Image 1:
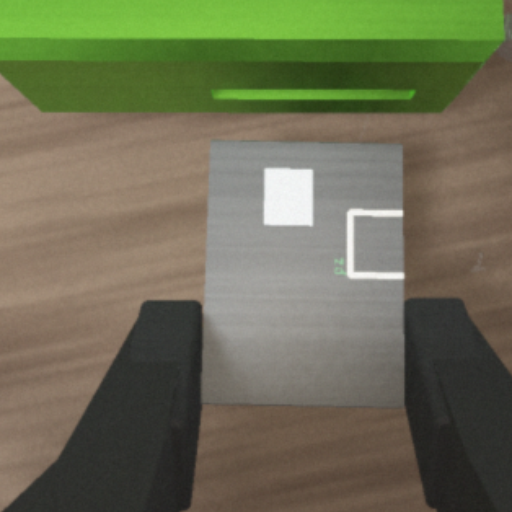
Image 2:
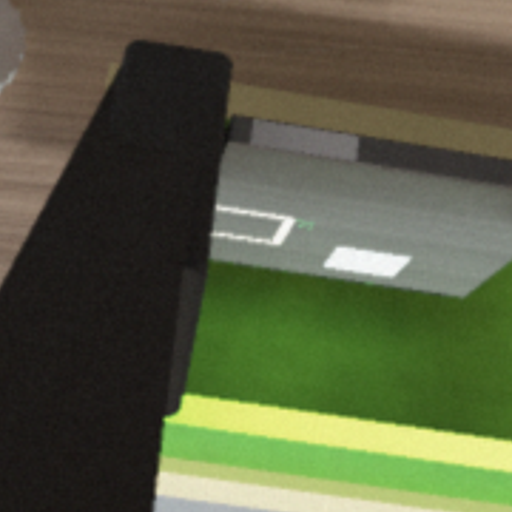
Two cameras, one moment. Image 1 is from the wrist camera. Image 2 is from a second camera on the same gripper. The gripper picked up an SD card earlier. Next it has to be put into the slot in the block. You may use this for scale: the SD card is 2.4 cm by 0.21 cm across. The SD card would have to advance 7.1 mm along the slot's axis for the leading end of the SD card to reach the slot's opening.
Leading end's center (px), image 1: [306, 143]
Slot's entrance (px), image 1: [312, 94]
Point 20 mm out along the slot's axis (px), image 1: [314, 247]
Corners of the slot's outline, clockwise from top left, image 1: [210, 89], [416, 90], [410, 99], [213, 98]
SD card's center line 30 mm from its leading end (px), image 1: [302, 388]
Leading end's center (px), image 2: [326, 264]
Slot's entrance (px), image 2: [307, 249]
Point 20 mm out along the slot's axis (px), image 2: [342, 189]
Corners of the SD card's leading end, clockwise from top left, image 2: [189, 230], [464, 272], [462, 297], [185, 255]
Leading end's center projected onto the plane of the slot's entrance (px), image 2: [314, 282]
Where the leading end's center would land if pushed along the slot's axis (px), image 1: [305, 88]

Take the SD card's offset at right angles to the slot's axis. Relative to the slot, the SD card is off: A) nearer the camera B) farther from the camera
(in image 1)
A

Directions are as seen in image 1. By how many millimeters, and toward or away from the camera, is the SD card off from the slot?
2.9 mm toward the camera.

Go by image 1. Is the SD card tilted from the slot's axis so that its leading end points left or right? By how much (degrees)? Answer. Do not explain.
Right, 1 degree

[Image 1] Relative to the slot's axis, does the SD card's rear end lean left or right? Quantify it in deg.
Left, 1 degree
